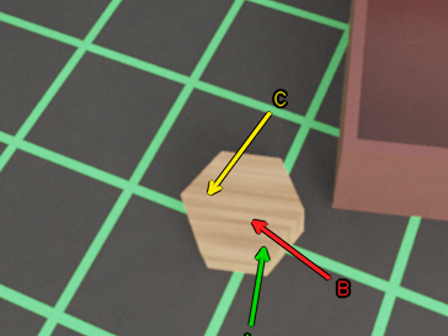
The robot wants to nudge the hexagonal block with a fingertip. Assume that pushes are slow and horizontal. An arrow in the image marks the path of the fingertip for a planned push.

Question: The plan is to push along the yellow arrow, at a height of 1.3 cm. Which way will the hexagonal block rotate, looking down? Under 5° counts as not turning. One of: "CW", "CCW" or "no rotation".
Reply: CCW

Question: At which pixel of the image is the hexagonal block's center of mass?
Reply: (244, 213)

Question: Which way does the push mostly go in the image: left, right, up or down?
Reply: down

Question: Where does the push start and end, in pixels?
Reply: From (269, 113) to (210, 192)
